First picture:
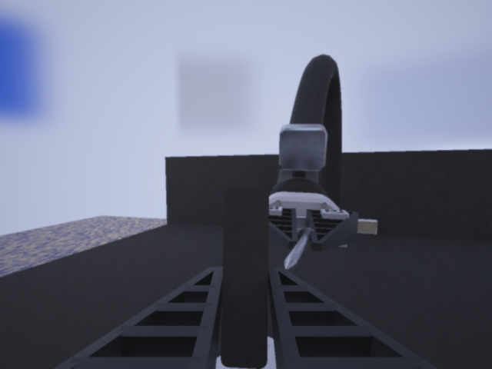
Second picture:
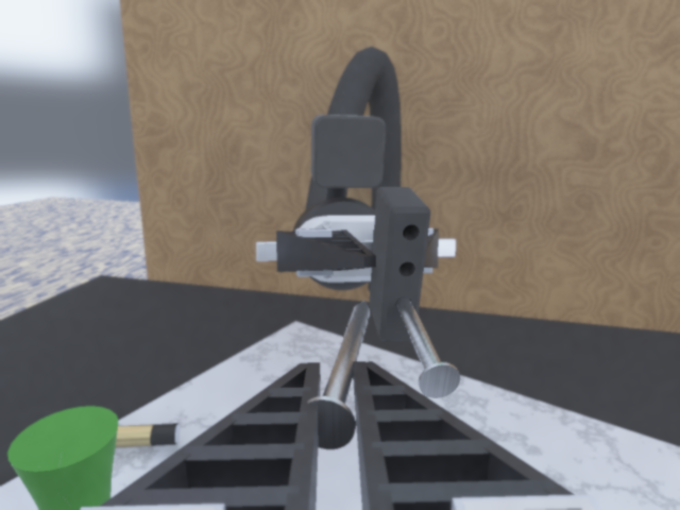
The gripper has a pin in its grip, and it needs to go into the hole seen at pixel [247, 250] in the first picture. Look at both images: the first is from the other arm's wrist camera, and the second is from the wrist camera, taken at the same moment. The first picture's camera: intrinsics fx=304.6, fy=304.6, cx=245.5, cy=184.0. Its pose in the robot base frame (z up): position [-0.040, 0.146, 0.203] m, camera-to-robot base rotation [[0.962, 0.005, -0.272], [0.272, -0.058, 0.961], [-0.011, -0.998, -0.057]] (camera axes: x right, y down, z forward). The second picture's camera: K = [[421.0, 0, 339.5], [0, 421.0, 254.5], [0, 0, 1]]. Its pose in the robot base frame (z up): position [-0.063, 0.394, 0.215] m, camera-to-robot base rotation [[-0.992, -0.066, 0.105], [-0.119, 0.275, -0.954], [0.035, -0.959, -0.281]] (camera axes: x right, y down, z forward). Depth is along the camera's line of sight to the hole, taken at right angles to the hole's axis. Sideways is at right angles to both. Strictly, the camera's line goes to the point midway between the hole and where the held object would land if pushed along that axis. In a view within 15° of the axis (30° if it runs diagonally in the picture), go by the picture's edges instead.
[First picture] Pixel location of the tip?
[286, 269]
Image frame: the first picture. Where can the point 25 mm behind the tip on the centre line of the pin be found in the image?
[296, 253]
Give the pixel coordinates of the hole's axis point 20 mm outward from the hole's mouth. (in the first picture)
[249, 244]
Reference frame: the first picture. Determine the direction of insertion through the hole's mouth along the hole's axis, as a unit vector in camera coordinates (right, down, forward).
[-0.05, -0.08, -1.00]
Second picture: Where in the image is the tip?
[364, 301]
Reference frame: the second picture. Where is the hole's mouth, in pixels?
[407, 269]
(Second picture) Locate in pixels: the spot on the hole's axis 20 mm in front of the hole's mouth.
[423, 299]
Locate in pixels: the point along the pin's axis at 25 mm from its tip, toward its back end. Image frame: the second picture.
[353, 336]
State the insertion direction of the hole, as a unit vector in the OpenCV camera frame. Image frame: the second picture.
[-0.10, -0.42, 0.90]
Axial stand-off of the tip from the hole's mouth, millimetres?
7 mm
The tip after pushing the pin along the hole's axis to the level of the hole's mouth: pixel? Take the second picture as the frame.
[361, 291]
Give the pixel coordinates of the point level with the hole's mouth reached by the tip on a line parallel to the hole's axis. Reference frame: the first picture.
[287, 273]
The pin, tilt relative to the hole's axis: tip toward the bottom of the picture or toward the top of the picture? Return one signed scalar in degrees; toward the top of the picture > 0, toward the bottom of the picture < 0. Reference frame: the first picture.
-7
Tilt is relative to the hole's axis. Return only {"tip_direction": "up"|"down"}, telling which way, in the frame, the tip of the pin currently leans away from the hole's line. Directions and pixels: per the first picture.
{"tip_direction": "down"}
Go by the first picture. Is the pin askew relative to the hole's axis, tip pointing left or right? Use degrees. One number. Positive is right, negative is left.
-16
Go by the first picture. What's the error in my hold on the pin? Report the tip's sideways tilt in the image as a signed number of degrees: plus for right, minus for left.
-16°
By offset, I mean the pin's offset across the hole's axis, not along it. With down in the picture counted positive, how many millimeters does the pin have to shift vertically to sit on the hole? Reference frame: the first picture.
-8 mm
